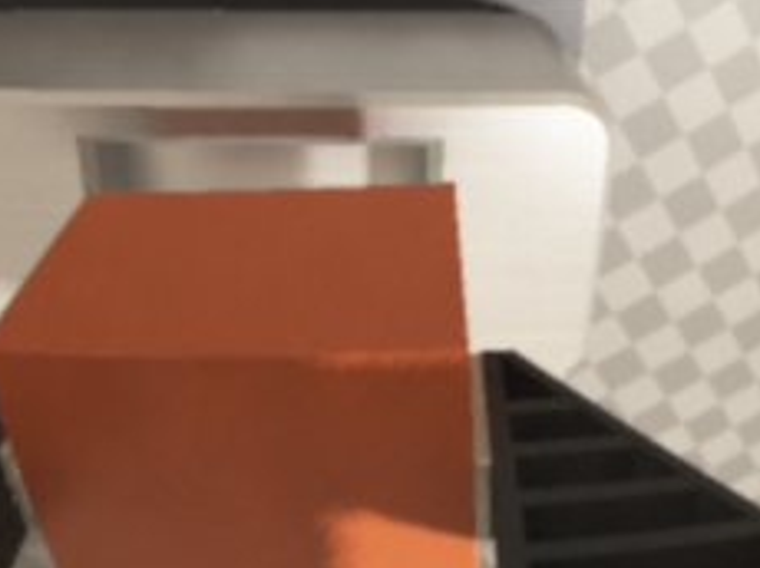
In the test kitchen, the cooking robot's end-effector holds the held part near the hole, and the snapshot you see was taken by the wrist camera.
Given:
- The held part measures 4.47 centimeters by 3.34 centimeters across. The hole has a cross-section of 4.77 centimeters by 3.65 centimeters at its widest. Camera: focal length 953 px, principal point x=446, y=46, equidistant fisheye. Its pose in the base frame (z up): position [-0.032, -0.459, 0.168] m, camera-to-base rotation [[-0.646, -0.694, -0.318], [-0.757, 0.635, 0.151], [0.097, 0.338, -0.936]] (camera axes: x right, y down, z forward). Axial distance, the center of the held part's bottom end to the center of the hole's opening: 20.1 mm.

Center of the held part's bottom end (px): x=281, y=308
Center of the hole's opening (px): x=263, y=261
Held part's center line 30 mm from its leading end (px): x=244, y=464
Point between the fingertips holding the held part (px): x=264, y=396
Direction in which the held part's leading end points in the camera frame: [-0.03, -0.28, 0.96]
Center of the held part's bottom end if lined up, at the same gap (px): x=252, y=345
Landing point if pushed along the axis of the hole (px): x=288, y=227

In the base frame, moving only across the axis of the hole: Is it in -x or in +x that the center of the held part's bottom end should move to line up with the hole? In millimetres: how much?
-x, 1.7 mm

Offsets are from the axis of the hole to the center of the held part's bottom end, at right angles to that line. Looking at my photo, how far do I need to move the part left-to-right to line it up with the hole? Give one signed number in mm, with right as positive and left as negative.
-3.1 mm

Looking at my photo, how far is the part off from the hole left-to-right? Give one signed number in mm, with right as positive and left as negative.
+3.1 mm

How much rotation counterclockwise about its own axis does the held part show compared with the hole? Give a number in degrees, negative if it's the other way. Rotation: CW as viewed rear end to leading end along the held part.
4.4

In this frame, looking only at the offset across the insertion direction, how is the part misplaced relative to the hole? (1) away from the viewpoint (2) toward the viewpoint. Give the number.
2

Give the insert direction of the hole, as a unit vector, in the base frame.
[0.00, 0.00, -1.00]

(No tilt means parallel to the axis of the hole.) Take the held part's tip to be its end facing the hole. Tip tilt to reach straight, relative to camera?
3.0° toward the camera.

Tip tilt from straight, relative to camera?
3.0° away from the camera.

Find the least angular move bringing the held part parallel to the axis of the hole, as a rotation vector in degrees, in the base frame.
[1, -5, 0]

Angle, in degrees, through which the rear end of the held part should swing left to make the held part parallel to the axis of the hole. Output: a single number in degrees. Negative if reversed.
-4.7

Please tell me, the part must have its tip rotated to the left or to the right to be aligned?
To the left.

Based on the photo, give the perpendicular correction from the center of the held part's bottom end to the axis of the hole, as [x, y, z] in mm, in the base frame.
[-1.7, 6.9, 0.0]
